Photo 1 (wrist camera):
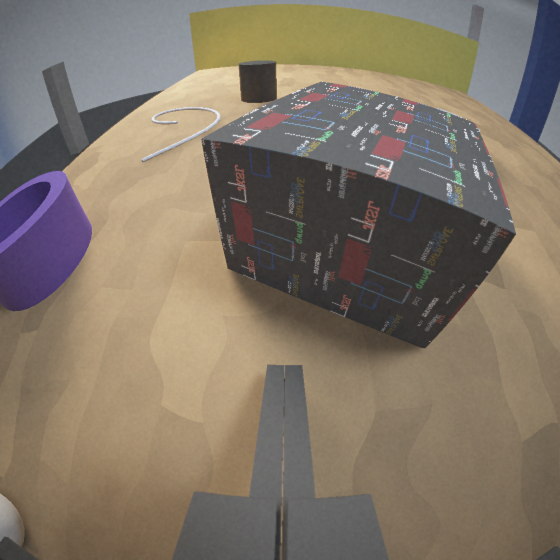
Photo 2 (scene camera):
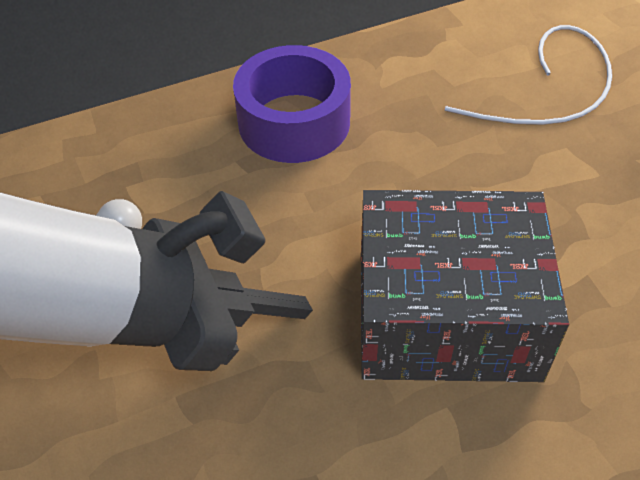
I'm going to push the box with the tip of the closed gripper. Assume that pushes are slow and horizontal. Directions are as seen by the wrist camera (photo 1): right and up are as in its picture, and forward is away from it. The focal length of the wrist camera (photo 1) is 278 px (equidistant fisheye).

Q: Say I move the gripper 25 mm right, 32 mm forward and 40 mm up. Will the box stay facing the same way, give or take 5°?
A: Yes

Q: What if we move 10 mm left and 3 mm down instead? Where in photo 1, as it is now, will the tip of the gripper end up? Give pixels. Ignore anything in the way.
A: (261, 380)

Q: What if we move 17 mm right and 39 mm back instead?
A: (347, 415)

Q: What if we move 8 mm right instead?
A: (304, 373)
